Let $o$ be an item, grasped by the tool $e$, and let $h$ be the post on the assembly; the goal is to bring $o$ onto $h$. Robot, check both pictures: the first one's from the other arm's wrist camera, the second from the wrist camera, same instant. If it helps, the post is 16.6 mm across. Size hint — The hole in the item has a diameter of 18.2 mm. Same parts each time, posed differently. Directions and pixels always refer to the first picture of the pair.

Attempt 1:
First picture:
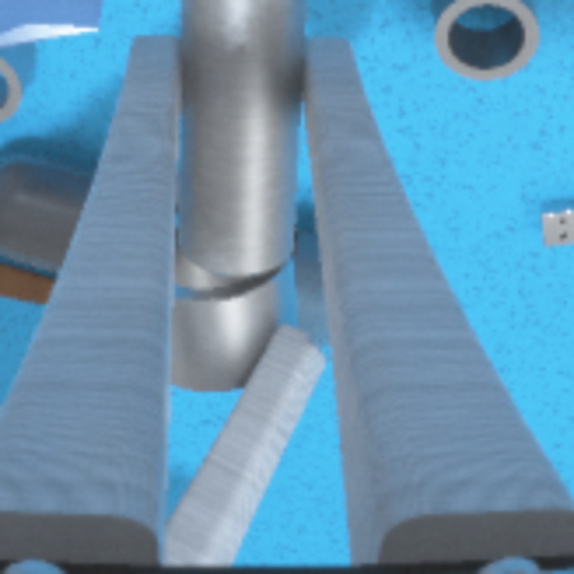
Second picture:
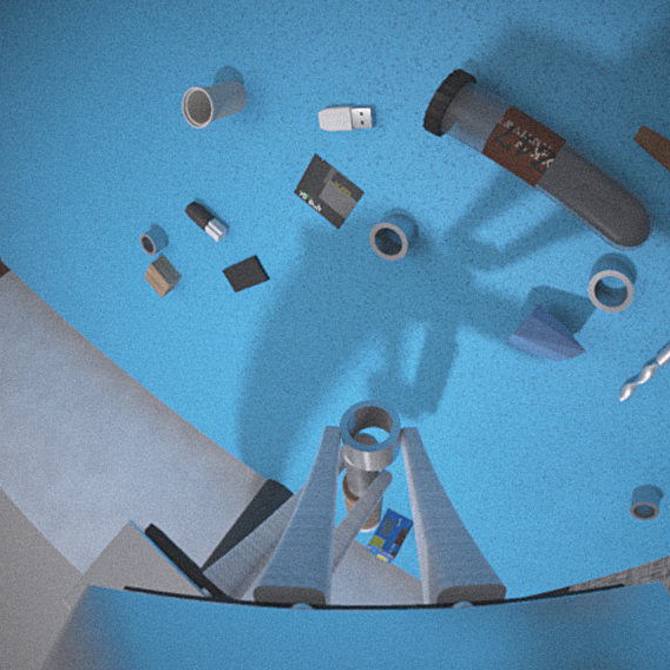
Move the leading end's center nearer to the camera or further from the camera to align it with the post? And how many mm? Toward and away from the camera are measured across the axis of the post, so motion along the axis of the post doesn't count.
Nearer, 3.0 mm
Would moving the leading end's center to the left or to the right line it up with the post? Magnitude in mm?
Right, 3.9 mm
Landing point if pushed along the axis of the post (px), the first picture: (209,243)

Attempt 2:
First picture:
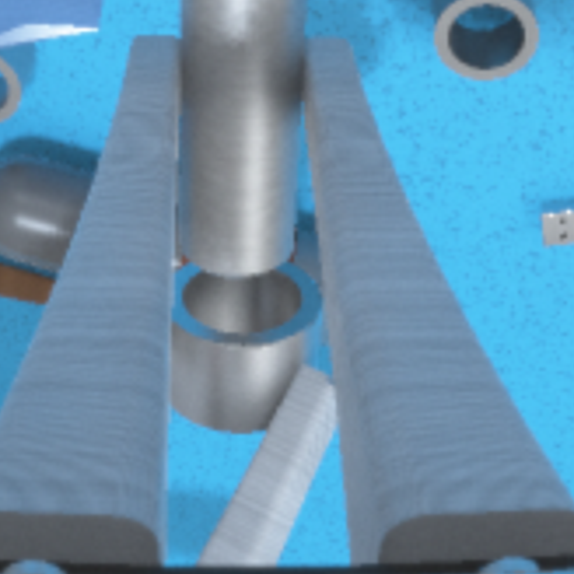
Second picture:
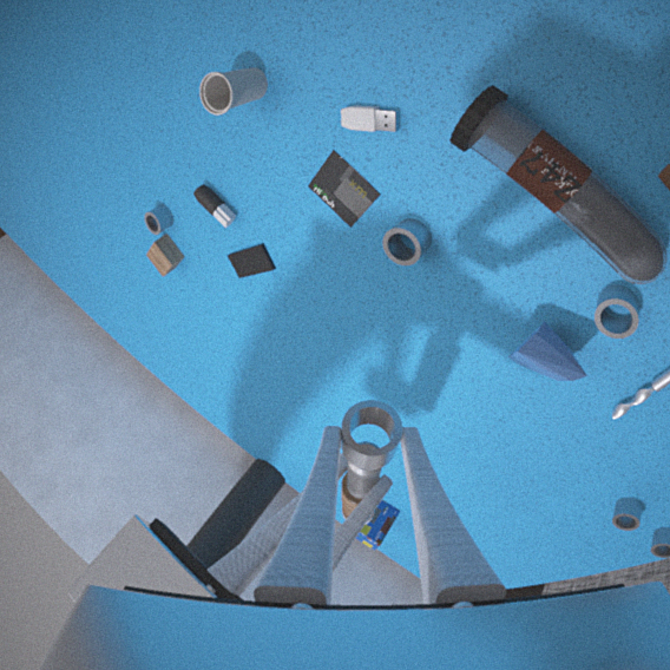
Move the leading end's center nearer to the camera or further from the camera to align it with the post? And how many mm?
Nearer, 3.0 mm
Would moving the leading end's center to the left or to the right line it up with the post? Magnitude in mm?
Left, 1.1 mm
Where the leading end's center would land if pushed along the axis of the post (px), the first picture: (243,244)
